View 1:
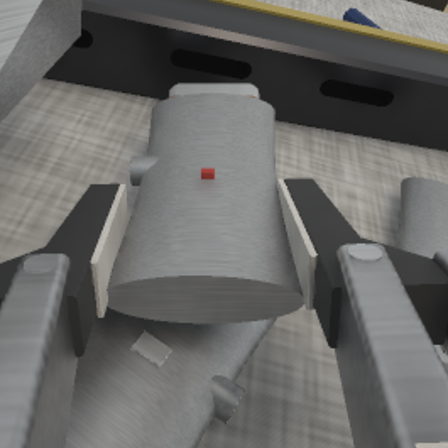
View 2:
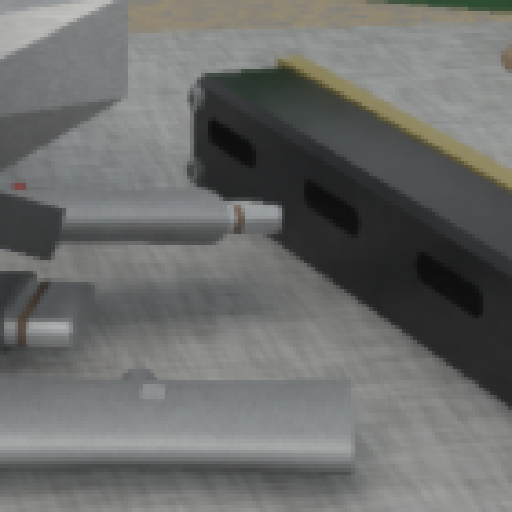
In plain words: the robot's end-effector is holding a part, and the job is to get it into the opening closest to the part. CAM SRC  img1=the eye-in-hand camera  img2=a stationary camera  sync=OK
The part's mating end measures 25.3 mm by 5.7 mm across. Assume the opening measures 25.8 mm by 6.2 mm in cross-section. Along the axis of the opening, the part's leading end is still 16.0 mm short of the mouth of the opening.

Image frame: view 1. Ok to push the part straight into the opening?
No. Swing the part's rear end 4° right and 7° to the far side, pivoting on its leading end. Roll it 14° clockwise, as seen from its rear end. Then guide it straight in.
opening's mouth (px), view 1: [211, 64]
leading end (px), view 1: [214, 92]
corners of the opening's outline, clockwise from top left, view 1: [172, 47], [253, 63], [248, 80], [169, 65]
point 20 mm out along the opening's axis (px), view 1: [214, 99]
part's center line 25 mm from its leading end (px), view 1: [211, 136]
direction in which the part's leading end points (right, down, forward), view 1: [0.03, -0.56, 0.82]
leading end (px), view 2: [260, 216]
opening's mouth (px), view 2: [331, 207]
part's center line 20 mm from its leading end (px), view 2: [164, 216]
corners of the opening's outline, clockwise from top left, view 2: [304, 175], [360, 211], [358, 240], [303, 204]
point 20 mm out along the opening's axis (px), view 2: [241, 219]
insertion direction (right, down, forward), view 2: [0.85, -0.09, 0.52]
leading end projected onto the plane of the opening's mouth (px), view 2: [331, 207]
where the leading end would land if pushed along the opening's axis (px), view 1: [211, 64]
